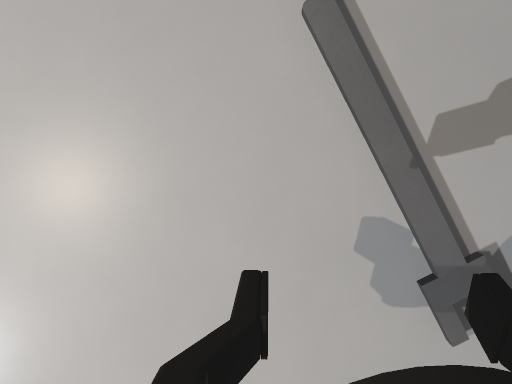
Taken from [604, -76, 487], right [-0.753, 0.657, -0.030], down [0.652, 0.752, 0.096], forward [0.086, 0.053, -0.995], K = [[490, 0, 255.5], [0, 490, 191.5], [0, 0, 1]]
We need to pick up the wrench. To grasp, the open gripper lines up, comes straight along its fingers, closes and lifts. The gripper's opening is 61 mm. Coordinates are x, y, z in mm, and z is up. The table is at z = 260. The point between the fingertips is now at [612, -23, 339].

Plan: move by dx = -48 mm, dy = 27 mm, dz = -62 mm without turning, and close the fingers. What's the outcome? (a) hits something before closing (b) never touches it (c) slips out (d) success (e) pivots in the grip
b

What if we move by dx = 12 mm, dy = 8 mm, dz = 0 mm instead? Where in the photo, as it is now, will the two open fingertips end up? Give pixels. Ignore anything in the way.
[256, 334] and [454, 337]

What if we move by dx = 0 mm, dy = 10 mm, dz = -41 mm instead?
[284, 277] and [441, 279]
